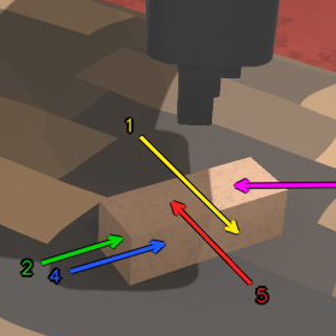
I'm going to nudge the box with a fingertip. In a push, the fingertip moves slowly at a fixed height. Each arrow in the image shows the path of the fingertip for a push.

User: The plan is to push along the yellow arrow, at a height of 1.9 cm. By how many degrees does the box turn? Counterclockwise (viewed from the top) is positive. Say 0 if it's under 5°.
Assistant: -41
